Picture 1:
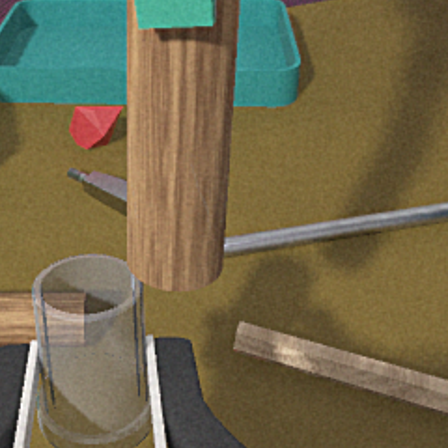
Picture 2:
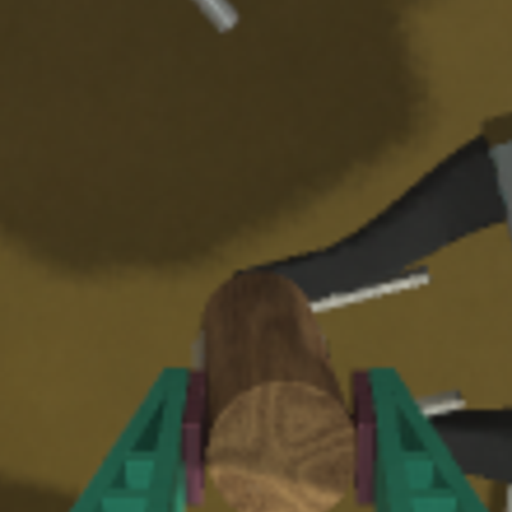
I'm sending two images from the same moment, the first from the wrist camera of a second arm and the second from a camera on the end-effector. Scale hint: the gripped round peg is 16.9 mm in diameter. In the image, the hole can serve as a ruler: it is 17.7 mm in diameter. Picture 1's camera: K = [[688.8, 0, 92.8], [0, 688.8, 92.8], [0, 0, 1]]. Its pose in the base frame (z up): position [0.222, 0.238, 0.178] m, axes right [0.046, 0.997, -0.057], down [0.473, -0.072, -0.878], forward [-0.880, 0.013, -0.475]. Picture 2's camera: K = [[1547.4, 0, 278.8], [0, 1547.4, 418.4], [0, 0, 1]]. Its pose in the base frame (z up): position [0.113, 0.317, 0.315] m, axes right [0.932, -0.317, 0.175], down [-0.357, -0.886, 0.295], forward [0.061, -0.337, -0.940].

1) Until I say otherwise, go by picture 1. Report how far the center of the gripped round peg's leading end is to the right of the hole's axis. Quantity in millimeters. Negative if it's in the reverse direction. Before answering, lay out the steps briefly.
Leading end at (174, 260), hole at (87, 284)
Gap along the axis ≈ 6.4 mm
Pushed straight in, it lands at (175, 291)
Its miss has a component of 87.7 px right
Scale that way ≈ 5.47 px/mm
Offset = 87.7 / 5.47 = 16.0 mm
=> 16.0
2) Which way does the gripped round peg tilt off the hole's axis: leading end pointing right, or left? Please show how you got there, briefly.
Leading end at (174, 260)
30 mm back along its center line: (179, 105)
If it were straight, that would be at (170, 102)
The difference has a component of 8.9 px right
At about 6.21 px/mm, that's 8.9 / 6.21 = 1.4 mm
Its rear end leans asin(1.4 / 30) = 3° that way, so its leading end points left
=> left
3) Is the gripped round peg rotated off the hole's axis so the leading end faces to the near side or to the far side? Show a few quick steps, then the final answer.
If it were straight, the gripped round peg would be seen about 57° from end-on
It's seen about 54° from end-on
Its rear end leans 57 - 54 = 3° to the near side, so its leading end points to the far side
=> far side
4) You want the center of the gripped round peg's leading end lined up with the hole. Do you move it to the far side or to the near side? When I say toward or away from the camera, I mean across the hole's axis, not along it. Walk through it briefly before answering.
Picture 1: leading end at (174, 260), hole at (87, 284)
Picture 2: leading end at (258, 326), hole at (263, 415)
Let g be the gap along the axis, d the offset away from picture 1's camera, and s the offset to the right in picture 1
s ≈ 16.0 mm
In picture 1 it looks 2.6 mm out along the axis: 0.82 g + 0.57 d - 0.04 s = 2.6
In picture 2 it looks -0.1 mm across the axis (right is positive): -0.98 d - 0.22 s = -0.1
Solving: g = 6.4 mm, d = -3.5 mm
=> far side
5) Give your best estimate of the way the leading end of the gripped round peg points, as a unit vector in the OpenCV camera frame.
[0.02, 0.93, 0.38]
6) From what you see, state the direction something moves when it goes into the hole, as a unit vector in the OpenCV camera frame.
[0.06, 0.94, 0.33]
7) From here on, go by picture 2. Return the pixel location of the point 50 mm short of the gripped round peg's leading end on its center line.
(277, 426)
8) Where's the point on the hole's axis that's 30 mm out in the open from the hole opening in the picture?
(268, 489)
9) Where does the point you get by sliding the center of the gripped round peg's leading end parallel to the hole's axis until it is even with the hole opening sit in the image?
(257, 314)
